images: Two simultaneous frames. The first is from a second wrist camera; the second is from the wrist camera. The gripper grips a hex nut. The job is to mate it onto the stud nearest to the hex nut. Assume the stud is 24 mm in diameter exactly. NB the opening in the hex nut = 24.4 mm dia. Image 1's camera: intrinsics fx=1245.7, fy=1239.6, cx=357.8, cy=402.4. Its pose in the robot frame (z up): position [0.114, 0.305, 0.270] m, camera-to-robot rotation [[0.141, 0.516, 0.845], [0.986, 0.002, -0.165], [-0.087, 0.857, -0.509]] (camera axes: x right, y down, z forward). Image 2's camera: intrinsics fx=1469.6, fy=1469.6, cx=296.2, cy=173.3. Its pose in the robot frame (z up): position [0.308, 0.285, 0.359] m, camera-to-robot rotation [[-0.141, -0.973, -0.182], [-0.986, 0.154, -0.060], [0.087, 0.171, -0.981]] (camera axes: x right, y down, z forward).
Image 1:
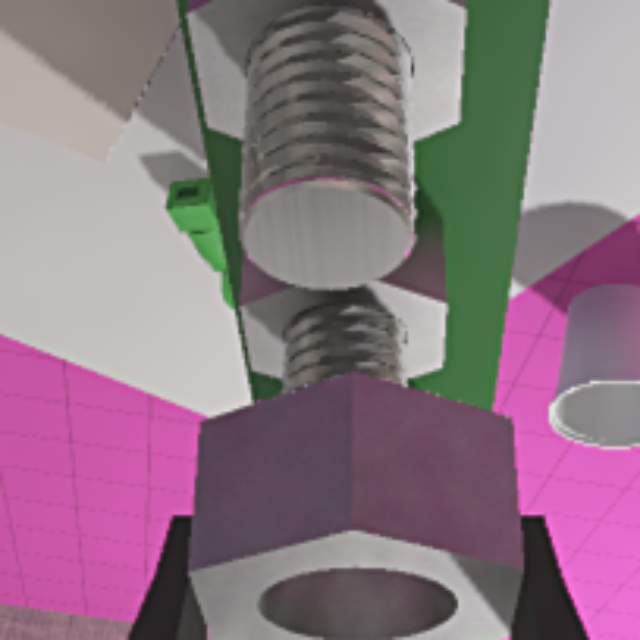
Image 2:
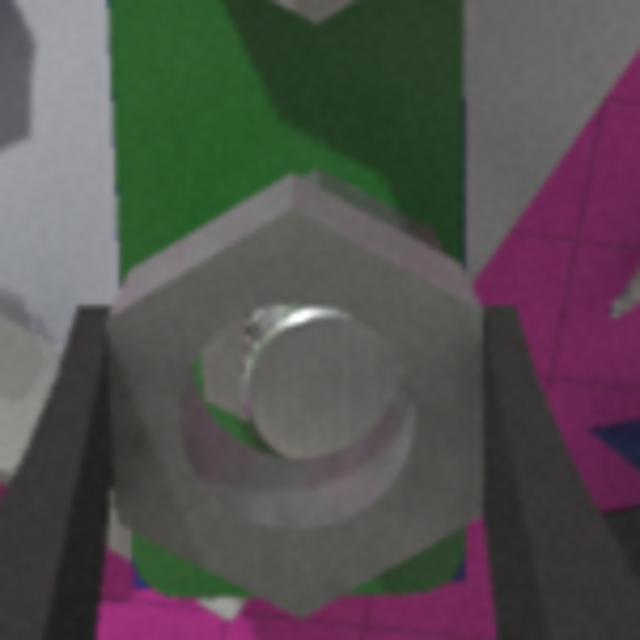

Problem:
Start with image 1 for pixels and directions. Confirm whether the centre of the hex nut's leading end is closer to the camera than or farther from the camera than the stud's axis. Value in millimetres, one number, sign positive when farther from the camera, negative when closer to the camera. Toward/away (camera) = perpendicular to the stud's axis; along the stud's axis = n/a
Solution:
+12.7
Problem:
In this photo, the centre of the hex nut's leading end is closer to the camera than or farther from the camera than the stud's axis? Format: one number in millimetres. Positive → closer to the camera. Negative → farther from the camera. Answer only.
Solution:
-12.7
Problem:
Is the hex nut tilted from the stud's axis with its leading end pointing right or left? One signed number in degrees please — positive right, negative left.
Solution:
0
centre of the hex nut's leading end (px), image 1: (358, 460)
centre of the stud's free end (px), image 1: (326, 241)
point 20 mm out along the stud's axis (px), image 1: (324, 368)
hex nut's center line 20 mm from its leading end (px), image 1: (357, 603)
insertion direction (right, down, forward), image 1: [0.00, -0.86, 0.51]
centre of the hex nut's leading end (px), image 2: (296, 359)
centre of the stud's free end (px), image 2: (327, 392)
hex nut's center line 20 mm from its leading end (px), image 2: (297, 417)
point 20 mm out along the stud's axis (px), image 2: (330, 444)
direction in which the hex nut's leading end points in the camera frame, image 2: [0.00, -0.17, 0.98]
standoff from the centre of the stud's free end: 26.1 mm
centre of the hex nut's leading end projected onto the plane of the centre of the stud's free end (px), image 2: (296, 301)
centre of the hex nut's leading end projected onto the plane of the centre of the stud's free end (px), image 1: (358, 297)
